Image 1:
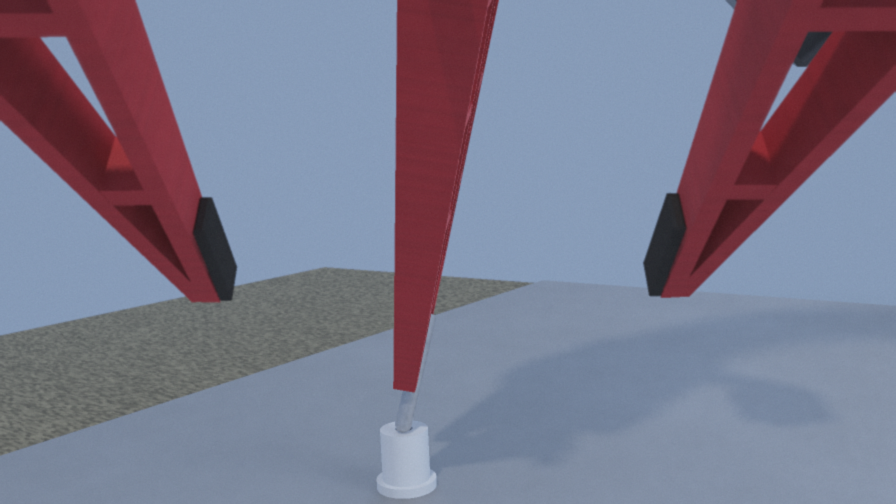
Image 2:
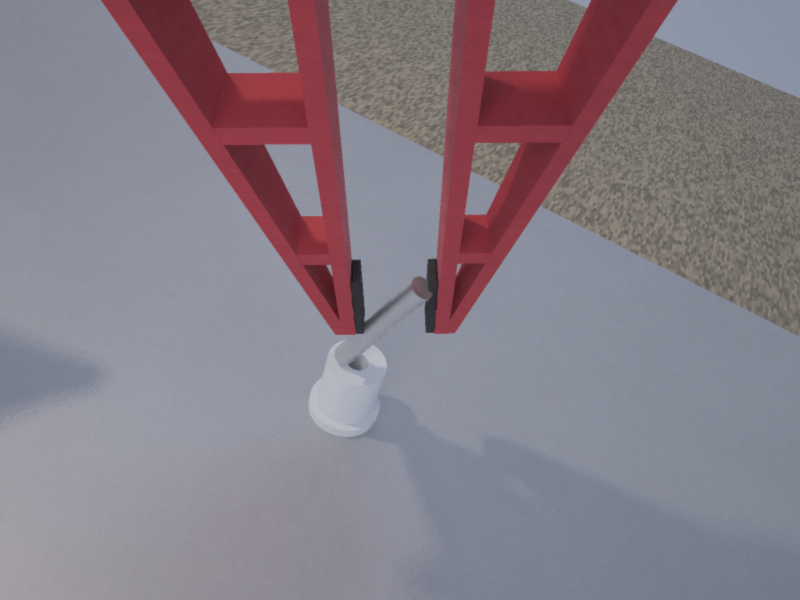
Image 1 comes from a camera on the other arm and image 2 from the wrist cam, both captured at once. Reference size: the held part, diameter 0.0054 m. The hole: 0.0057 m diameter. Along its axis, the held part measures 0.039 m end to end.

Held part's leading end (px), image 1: [401, 432]
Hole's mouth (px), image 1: [403, 428]
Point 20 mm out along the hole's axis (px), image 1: [400, 368]
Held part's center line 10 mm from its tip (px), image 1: [408, 401]
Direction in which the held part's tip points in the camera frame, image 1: [-0.22, 0.97, -0.13]
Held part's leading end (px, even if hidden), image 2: [340, 358]
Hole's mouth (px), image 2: [357, 361]
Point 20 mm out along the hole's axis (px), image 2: [374, 307]
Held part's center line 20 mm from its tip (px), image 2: [378, 325]
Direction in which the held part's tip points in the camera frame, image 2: [-0.52, 0.45, 0.73]
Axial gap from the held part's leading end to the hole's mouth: 0.4 mm
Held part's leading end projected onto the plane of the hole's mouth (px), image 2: [340, 359]
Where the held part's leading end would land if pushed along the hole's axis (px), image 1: [401, 433]

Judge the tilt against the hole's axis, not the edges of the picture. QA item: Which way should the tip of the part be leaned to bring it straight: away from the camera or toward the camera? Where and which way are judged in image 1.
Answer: The tip should be leaned 15° away from the camera.

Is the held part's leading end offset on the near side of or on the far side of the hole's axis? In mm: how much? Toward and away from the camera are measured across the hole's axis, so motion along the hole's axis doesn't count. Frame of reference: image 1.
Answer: Near side, 4.5 mm

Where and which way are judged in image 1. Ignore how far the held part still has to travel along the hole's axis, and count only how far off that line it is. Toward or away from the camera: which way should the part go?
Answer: Away from the camera
